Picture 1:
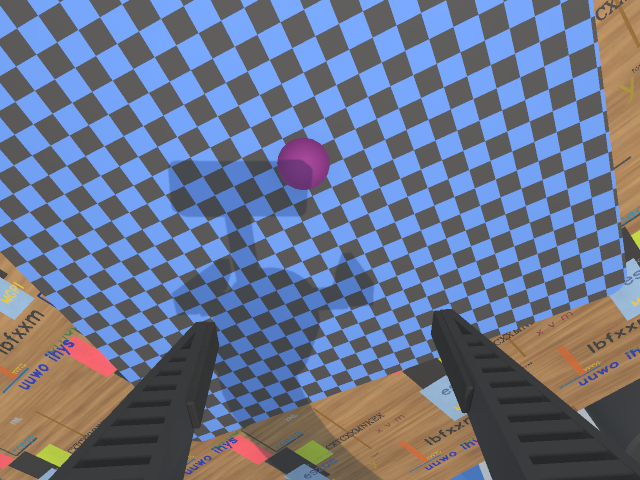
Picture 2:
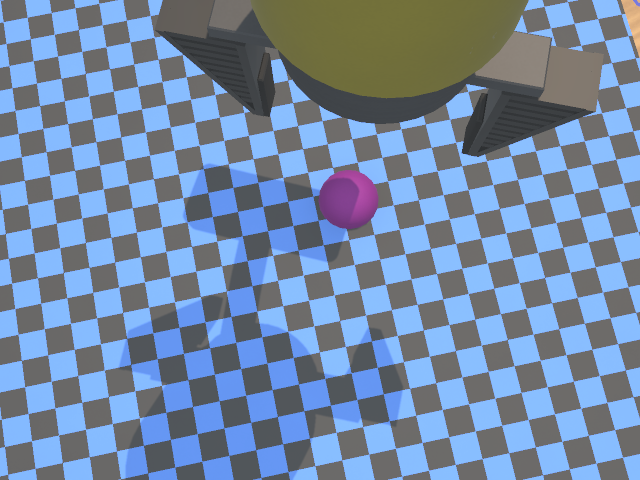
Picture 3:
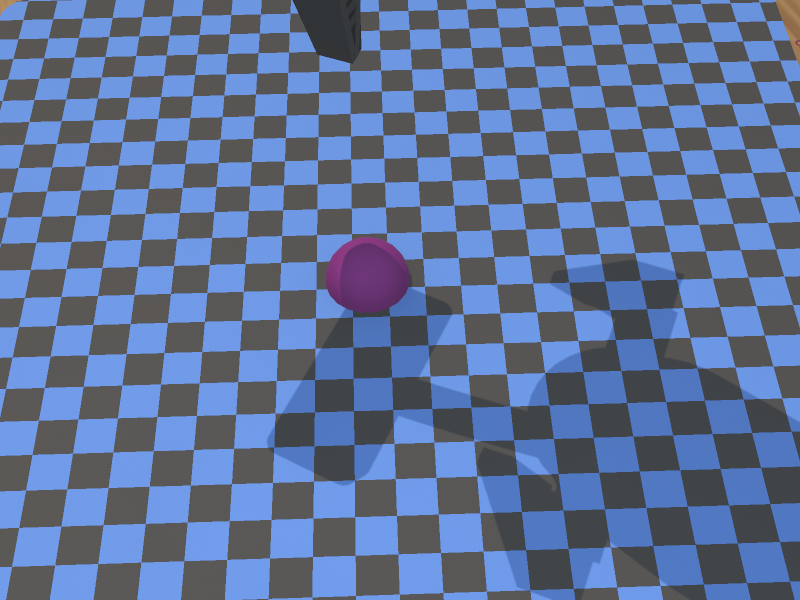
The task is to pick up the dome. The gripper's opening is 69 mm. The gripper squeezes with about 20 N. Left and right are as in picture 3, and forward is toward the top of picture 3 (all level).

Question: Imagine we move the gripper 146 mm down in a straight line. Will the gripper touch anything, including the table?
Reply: Yes.
